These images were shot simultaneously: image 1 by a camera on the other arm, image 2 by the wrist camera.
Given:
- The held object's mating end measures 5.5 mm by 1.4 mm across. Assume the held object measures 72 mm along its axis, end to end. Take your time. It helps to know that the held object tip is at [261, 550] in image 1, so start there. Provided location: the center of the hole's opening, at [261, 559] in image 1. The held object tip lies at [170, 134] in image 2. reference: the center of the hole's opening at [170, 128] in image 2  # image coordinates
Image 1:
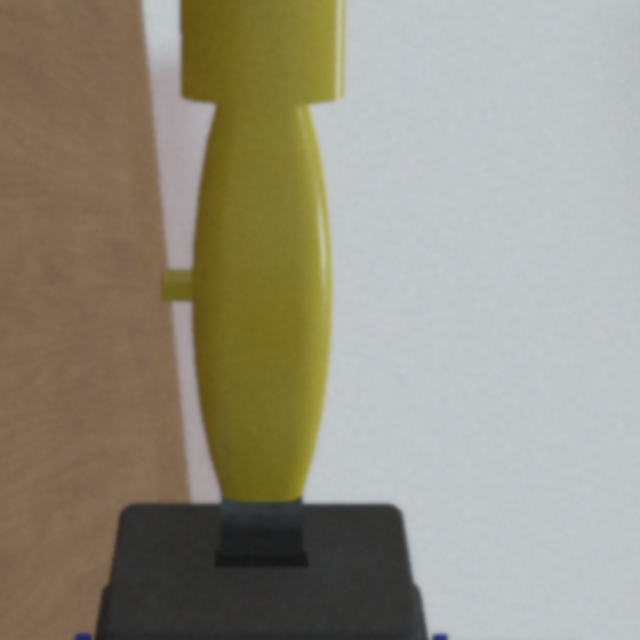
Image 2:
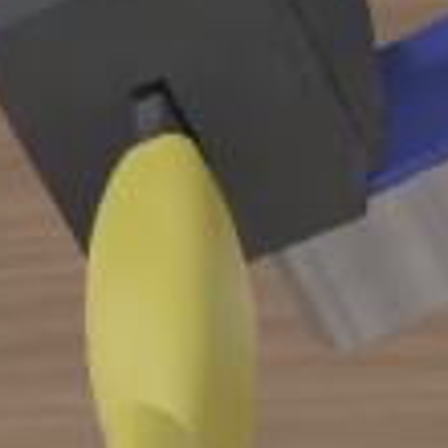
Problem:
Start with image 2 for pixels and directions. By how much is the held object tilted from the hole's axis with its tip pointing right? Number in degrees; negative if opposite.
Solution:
0.1
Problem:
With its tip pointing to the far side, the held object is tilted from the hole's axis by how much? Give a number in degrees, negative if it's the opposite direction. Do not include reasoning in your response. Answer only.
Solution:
0.0
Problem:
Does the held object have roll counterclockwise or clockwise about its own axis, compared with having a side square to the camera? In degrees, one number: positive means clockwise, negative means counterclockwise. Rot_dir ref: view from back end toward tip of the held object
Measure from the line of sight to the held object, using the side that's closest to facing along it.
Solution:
-25.0
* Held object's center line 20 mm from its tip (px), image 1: [262, 274]
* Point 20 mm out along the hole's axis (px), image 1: [261, 284]
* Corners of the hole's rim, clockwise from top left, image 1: [215, 550], [307, 550], [308, 567], [214, 567]
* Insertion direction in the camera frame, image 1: [0.00, 0.94, 0.33]
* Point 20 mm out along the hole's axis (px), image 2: [172, 332]
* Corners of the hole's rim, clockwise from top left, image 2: [128, 91], [163, 76], [211, 165], [176, 179]
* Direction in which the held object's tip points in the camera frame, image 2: [0.00, -0.45, 0.89]
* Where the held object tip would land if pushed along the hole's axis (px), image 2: [170, 128]
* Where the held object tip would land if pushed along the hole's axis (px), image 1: [261, 559]
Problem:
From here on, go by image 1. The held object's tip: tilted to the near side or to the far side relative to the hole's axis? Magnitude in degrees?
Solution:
Near side, 0.1°
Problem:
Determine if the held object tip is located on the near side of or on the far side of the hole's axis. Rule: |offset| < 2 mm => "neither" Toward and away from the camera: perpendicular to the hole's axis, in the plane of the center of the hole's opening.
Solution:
neither
